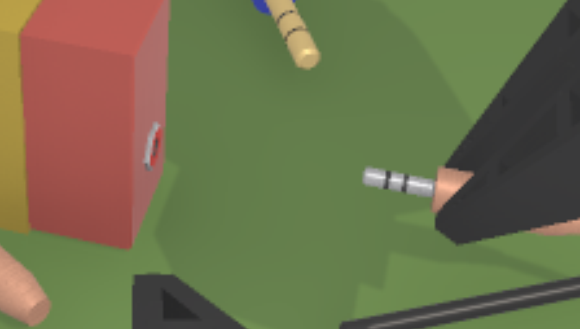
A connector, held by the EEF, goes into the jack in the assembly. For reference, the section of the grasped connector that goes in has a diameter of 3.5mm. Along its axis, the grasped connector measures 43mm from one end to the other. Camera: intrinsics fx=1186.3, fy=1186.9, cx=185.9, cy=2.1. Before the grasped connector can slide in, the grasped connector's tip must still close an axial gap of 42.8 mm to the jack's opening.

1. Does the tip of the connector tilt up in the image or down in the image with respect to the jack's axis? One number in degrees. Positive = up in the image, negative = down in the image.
0

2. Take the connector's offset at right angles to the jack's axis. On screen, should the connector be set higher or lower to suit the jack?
lower

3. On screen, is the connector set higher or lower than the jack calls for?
higher
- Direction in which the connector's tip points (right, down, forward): [-0.97, -0.17, 0.19]

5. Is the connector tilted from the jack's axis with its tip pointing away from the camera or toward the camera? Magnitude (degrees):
Hard to tell from this view: probably between 6 degrees toward and 31 degrees away. I'd look again from closer, or from another side.
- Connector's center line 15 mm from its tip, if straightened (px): [439, 190]

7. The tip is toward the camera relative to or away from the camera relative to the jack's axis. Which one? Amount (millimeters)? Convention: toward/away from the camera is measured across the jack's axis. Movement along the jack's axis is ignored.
Hard to tell from this view: somewhere between 5.0 mm toward and 7.0 mm away. A closer look or another angle would help.
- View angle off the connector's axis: 89 degrees
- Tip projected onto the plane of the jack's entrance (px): [155, 134]
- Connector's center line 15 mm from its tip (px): [439, 190]
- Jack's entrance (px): [155, 147]
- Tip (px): [363, 175]
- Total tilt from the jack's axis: 0 degrees
